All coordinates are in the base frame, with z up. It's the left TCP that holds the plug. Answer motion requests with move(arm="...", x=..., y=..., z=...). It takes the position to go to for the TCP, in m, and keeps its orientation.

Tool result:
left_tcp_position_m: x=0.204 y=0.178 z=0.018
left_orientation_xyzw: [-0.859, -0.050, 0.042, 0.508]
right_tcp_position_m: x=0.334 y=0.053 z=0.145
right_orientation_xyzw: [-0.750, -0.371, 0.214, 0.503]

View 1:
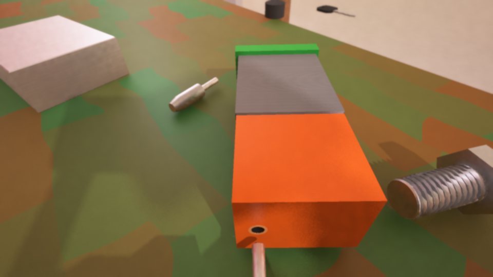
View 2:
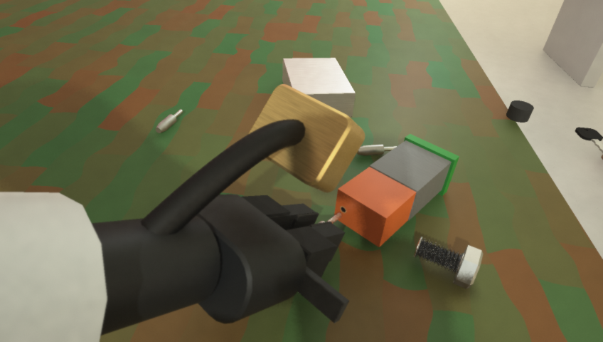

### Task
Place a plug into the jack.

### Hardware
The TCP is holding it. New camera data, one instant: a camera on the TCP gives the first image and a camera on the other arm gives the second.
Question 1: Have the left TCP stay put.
move(arm="left", x=0.204, y=0.178, z=0.018)
